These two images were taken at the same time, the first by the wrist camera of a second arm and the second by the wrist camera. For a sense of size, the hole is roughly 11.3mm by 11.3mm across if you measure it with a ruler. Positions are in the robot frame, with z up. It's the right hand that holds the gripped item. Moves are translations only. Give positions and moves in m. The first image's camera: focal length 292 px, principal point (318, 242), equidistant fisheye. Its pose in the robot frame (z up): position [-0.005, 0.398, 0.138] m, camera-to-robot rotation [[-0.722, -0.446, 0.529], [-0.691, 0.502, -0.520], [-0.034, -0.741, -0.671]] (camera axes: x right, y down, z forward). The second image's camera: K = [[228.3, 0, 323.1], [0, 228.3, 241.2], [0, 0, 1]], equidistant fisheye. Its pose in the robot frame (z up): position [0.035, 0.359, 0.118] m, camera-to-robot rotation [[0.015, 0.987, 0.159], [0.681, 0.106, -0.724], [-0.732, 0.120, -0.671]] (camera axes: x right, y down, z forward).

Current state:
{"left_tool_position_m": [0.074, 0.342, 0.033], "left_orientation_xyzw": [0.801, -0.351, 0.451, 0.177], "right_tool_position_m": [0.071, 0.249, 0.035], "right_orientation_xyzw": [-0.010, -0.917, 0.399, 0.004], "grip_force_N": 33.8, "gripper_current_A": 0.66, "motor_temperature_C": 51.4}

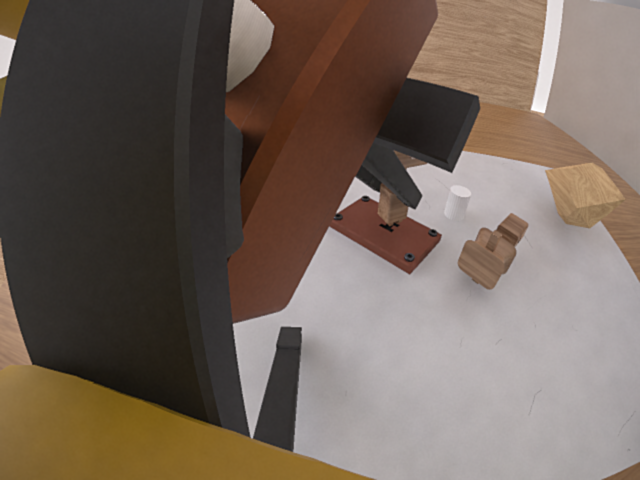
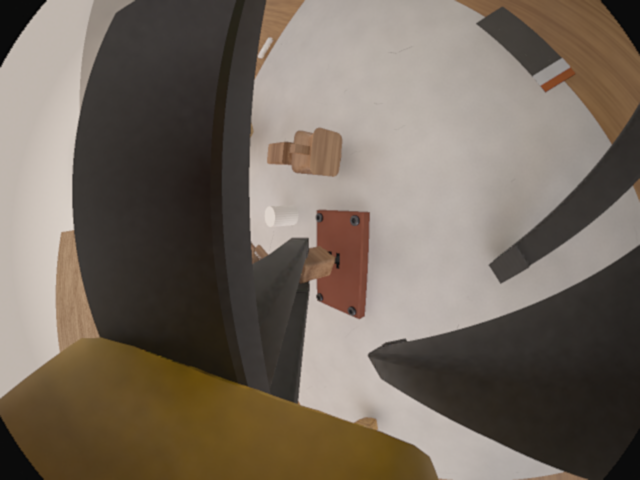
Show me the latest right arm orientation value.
[-0.010, -0.917, 0.399, 0.004]

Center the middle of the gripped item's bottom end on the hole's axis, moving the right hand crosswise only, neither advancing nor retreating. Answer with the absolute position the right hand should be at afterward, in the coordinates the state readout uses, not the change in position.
[0.073, 0.248, 0.035]

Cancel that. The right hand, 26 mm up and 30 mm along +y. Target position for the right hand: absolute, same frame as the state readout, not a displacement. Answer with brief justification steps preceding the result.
Now at [0.071, 0.249, 0.035]
Move by [0.000, 0.030, 0.026]
x: 0.071 + 0.000 = 0.071
y: 0.249 + 0.030 = 0.279
z: 0.035 + 0.026 = 0.061
=> [0.071, 0.279, 0.061]
